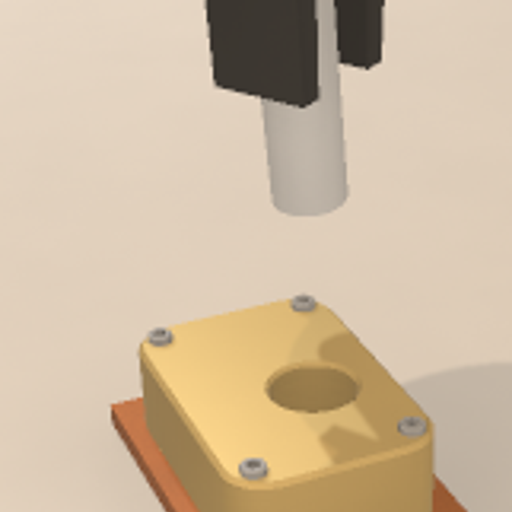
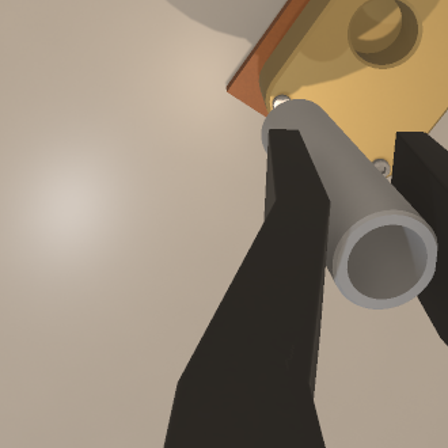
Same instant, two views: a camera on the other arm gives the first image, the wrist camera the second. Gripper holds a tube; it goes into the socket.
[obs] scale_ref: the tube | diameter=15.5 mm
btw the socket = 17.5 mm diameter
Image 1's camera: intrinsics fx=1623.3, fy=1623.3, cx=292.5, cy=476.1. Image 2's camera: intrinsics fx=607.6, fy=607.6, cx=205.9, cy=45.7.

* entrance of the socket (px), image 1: (313, 386)
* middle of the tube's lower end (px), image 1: (309, 196)
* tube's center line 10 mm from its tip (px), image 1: (305, 152)
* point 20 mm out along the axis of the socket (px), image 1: (310, 296)
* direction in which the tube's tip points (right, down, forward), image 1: [0.08, 0.76, 0.64]
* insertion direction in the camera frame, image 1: [0.03, 0.81, 0.58]
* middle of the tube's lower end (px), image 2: (296, 132)
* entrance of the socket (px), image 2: (385, 32)
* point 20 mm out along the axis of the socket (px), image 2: (412, 51)
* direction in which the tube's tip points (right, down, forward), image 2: [-0.11, -0.23, 0.97]
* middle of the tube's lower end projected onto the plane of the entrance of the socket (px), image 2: (280, 96)
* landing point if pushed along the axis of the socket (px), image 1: (312, 307)
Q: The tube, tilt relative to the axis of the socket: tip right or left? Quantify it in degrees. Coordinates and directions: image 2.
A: 6° left
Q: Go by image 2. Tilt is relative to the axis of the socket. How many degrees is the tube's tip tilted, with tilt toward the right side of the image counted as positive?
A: -6°
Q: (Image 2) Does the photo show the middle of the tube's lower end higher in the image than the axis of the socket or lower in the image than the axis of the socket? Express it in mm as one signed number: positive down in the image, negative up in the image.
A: +16.8
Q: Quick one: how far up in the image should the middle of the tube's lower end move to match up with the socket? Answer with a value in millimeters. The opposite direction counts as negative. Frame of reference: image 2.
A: +16.8
